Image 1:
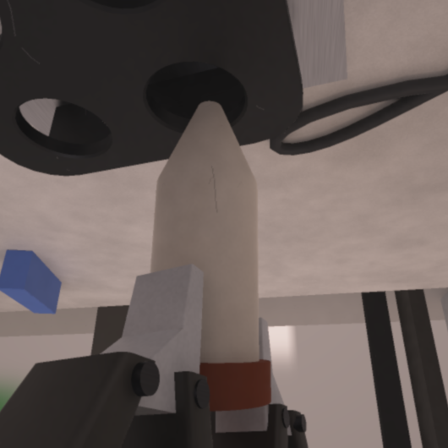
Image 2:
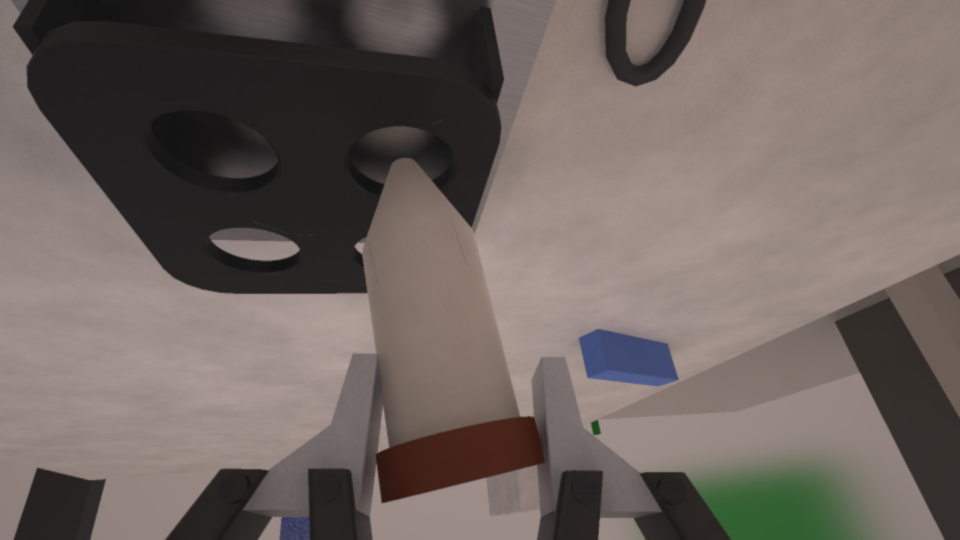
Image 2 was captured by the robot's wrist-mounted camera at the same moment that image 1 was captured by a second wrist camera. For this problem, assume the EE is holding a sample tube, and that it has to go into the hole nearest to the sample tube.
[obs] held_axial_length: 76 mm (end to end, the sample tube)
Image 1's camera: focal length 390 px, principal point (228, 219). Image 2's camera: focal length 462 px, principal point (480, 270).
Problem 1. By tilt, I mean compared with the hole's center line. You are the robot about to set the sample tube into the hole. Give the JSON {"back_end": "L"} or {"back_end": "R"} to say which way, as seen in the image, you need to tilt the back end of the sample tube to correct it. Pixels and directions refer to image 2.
{"back_end": "L"}
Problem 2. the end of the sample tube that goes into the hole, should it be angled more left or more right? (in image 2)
right
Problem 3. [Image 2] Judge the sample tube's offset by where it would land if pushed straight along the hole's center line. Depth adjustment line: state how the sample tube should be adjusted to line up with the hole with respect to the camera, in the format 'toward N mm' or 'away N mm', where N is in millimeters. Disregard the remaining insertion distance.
away 4.5 mm
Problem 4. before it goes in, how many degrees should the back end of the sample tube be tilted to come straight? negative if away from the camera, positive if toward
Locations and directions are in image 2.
+3.6°
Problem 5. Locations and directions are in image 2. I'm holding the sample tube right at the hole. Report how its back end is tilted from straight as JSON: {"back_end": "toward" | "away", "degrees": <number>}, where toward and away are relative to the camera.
{"back_end": "away", "degrees": 3.6}
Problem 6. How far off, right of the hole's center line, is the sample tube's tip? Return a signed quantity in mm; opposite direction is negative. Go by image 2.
0.4
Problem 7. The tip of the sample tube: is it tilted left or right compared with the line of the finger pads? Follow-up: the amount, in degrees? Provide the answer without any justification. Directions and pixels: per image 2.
left, 13.2°
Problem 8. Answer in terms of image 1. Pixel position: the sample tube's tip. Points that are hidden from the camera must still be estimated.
(210, 108)
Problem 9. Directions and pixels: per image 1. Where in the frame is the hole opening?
(195, 102)
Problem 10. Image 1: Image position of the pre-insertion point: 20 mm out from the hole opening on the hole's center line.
(192, 160)
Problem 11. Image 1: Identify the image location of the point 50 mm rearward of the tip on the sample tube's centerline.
(204, 283)
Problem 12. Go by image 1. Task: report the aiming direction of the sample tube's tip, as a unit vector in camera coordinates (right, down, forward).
[0.01, -0.96, 0.30]
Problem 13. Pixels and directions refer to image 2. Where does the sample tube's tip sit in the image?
(403, 166)
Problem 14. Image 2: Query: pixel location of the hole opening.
(402, 168)
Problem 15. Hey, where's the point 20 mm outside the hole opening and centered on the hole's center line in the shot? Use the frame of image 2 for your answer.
(404, 230)
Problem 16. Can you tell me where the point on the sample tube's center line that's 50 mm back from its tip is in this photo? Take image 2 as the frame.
(440, 351)
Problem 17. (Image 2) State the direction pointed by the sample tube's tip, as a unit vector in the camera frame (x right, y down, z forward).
[-0.22, -0.89, 0.40]
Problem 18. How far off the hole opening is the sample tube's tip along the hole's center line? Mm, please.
3.1 mm
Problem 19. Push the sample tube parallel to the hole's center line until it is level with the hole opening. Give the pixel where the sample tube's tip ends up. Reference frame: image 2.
(403, 157)
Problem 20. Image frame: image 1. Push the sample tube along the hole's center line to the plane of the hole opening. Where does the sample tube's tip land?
(210, 99)
